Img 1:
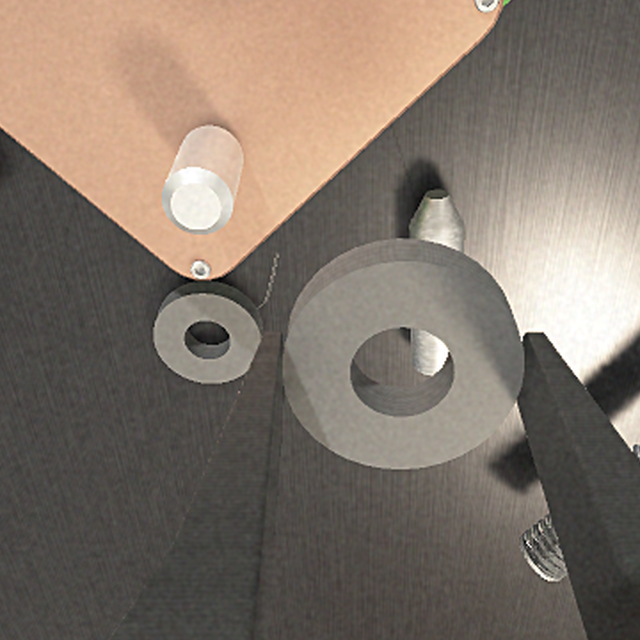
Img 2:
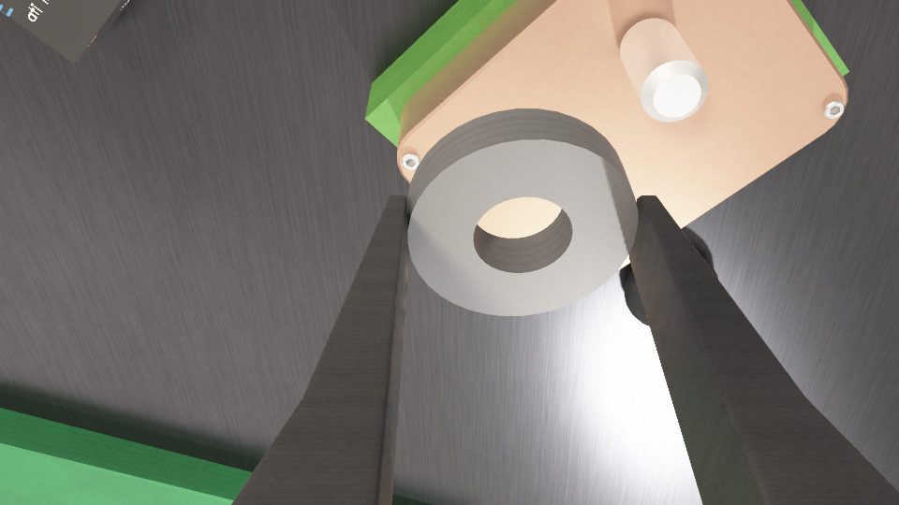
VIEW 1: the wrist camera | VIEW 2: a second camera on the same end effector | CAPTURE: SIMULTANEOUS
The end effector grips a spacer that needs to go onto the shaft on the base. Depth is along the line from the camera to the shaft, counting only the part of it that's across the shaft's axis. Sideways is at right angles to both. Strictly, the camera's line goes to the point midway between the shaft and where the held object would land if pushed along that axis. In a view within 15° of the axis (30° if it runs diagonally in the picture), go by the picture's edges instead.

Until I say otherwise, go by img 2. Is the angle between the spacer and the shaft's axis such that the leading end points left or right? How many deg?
0°

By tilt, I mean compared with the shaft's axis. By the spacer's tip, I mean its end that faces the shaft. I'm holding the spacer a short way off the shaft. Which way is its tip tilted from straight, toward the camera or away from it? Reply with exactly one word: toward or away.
toward

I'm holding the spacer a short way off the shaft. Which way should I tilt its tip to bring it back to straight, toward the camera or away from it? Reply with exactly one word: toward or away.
away

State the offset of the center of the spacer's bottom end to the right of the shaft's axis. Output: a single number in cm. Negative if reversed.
-3.04

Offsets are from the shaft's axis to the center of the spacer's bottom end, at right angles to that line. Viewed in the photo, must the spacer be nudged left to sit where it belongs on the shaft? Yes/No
No

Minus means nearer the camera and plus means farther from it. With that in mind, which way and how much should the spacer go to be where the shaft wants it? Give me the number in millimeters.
+16.1 mm

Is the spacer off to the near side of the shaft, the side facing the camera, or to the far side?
near
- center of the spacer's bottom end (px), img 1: (400, 345)
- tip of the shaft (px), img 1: (195, 206)
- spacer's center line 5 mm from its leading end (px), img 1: (401, 363)
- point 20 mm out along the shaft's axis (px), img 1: (179, 257)
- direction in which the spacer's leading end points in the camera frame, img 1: [0.05, -0.53, 0.84]
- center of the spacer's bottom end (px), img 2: (516, 202)
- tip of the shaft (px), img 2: (677, 96)
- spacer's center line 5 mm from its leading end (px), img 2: (520, 223)
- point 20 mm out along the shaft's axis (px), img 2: (705, 146)
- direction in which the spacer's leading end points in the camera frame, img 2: [-0.05, -0.66, 0.75]
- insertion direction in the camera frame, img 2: [0.00, -0.60, 0.80]
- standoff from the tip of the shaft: 4.16 cm
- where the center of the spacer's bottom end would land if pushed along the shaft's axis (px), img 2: (501, 83)
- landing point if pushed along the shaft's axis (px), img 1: (383, 220)
